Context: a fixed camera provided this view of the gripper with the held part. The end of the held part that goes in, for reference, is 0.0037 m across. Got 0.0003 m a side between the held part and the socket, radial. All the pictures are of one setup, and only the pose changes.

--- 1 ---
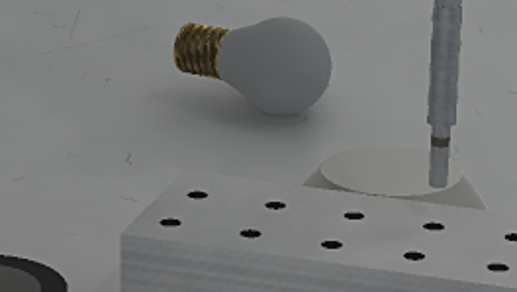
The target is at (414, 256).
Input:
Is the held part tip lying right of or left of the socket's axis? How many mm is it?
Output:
right, 3.9 mm
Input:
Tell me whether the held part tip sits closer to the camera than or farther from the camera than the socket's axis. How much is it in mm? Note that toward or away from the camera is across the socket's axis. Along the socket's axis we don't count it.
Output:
farther, 15.2 mm

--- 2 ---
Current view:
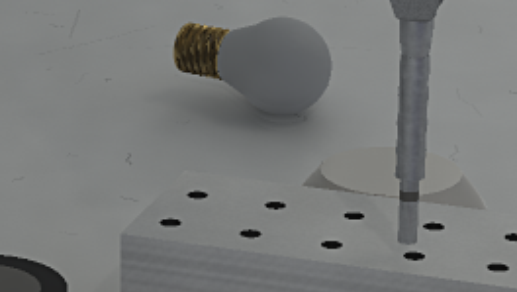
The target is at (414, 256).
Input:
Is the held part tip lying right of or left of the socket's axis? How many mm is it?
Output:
left, 1.5 mm
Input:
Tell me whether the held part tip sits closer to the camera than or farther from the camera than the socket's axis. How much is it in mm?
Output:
0.0 mm

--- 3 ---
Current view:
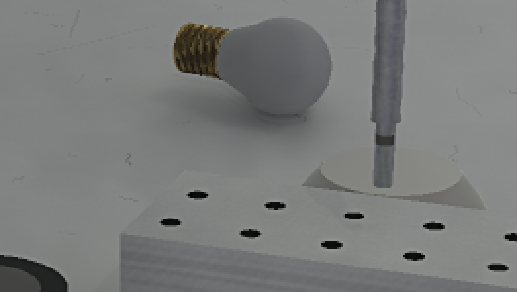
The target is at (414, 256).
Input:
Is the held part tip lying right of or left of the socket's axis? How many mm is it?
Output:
left, 6.7 mm
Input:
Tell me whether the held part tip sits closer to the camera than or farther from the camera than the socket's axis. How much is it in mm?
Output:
farther, 0.4 mm

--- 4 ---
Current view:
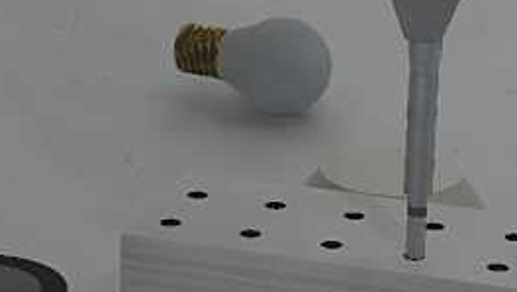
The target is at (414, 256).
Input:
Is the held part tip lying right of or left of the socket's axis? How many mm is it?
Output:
right, 0.1 mm
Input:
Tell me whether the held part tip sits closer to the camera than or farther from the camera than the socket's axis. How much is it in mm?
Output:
0.0 mm

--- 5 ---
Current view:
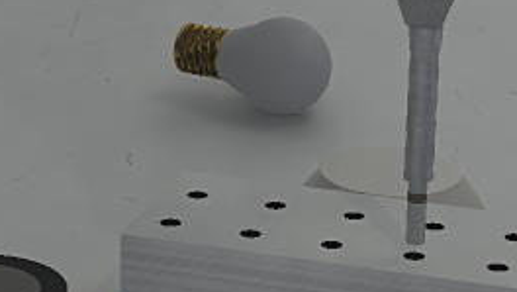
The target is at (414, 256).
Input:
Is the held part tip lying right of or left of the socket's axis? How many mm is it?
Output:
0.0 mm
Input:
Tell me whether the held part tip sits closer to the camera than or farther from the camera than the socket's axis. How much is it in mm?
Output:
0.0 mm

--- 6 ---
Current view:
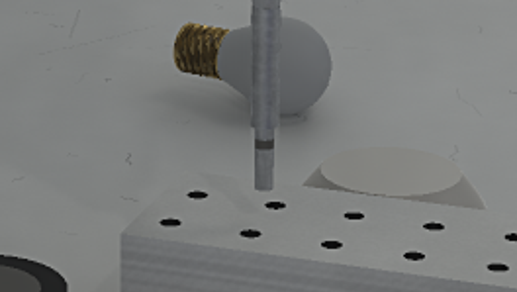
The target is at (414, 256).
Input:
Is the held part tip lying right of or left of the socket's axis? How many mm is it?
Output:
left, 29.6 mm
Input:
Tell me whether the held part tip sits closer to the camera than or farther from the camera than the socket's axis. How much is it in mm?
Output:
farther, 13.6 mm

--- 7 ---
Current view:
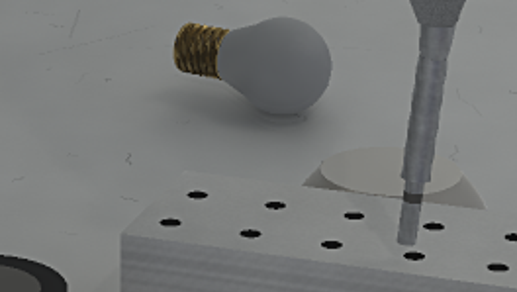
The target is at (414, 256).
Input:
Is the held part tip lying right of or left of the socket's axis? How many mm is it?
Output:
left, 1.7 mm
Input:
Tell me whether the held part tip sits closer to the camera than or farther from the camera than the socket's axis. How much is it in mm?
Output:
closer, 1.9 mm

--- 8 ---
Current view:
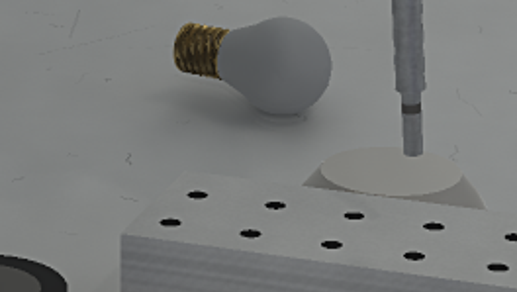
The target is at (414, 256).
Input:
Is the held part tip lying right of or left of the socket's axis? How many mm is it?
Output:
left, 1.1 mm
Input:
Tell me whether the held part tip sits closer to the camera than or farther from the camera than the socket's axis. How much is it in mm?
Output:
farther, 0.1 mm
